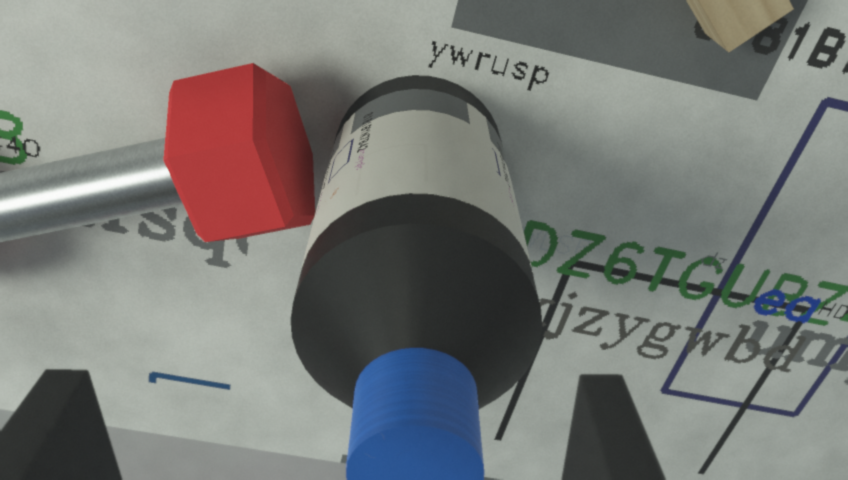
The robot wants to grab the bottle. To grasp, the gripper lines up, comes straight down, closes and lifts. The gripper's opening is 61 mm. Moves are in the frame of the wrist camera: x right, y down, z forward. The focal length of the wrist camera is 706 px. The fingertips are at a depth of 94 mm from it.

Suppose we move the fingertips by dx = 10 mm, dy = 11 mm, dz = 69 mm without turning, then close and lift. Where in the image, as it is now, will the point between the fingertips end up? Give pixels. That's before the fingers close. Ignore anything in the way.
(416, 399)

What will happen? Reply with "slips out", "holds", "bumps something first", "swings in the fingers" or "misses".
holds
